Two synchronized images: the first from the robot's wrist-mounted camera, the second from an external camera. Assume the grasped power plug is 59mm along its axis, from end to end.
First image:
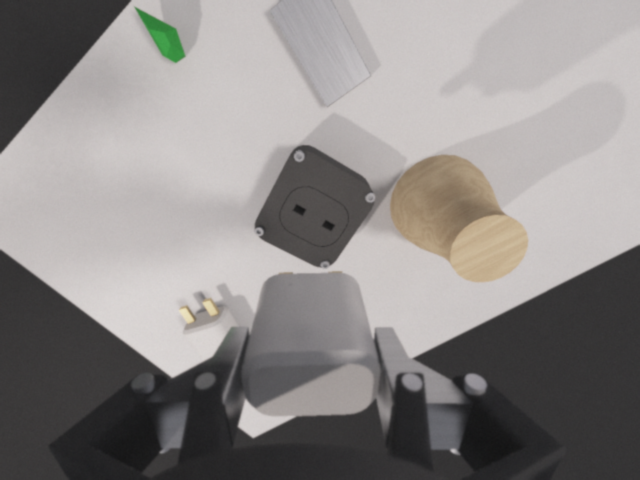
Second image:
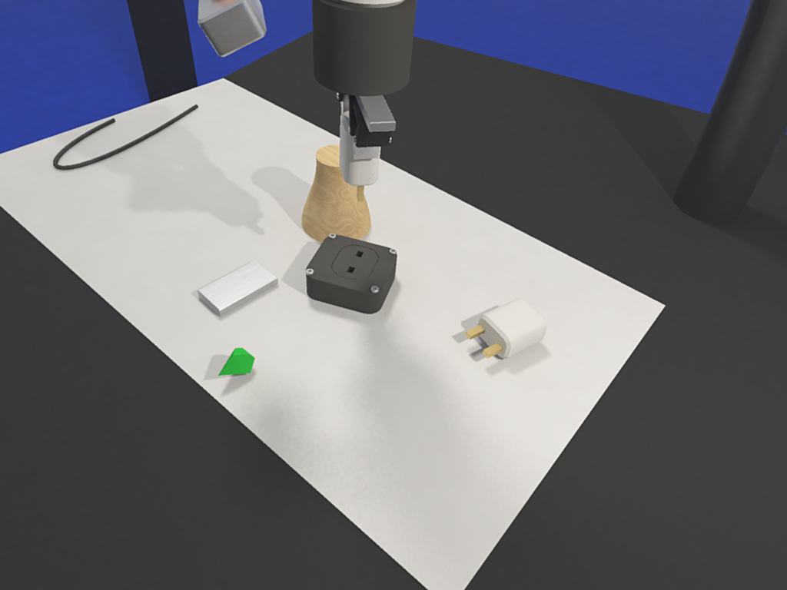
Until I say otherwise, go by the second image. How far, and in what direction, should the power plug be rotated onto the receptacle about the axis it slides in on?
30 degrees clockwise
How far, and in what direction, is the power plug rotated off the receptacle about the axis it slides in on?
30 degrees counterclockwise
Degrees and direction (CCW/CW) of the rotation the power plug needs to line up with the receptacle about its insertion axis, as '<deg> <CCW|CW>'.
30 CW
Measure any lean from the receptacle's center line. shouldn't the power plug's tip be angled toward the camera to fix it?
no
